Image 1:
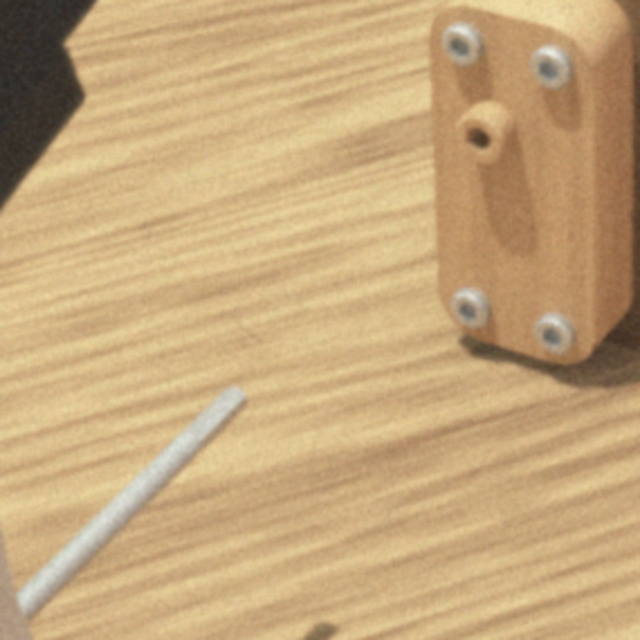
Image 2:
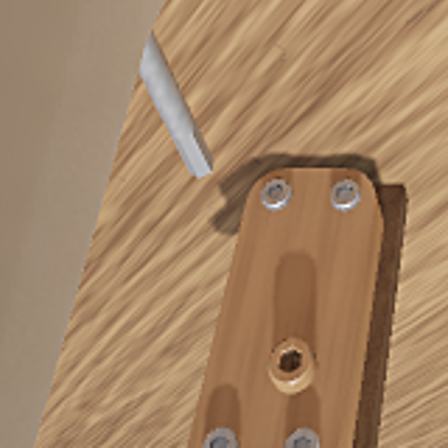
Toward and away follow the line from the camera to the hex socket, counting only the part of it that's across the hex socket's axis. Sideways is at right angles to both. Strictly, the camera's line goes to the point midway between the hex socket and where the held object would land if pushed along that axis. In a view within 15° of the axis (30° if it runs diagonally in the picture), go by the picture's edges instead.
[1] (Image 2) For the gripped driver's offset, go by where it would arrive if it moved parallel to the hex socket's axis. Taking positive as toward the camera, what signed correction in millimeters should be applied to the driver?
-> +2 mm
